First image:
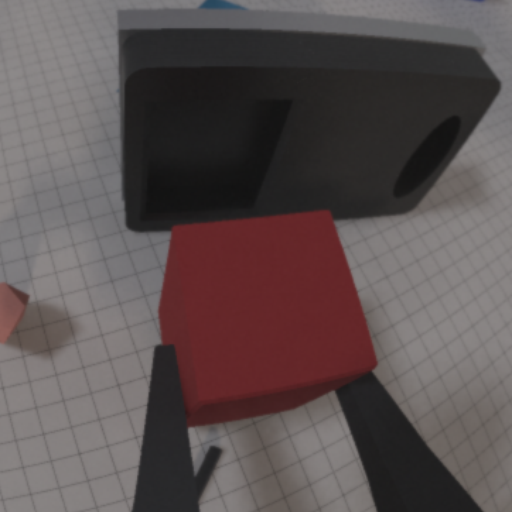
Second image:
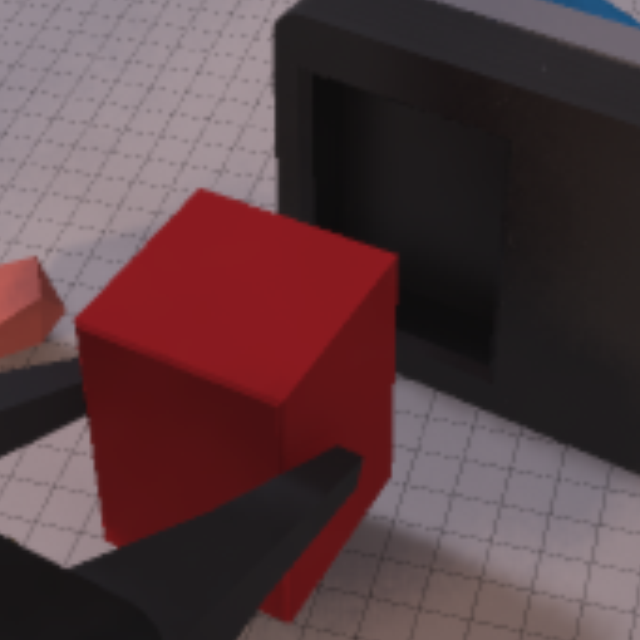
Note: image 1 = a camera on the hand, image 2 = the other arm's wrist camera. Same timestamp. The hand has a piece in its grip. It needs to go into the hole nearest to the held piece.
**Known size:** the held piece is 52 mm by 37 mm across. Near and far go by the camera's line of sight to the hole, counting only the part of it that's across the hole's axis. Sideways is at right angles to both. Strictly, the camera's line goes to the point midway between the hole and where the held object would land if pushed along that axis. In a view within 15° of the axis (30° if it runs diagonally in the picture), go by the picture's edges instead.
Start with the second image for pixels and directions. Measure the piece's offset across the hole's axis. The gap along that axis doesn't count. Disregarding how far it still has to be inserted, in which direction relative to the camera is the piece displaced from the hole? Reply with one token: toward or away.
toward
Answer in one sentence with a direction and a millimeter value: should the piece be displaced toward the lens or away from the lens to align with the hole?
It should be displaced 1 mm away from the lens.
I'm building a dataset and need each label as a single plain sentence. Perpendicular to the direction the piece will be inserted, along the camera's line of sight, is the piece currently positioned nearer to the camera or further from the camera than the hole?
It is positioned nearer to the camera.
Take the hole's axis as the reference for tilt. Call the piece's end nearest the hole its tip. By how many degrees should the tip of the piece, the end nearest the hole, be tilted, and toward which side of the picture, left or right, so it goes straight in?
2.6° to the right
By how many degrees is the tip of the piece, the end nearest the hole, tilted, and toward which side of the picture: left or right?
2.6° to the left
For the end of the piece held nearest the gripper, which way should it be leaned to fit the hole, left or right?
left
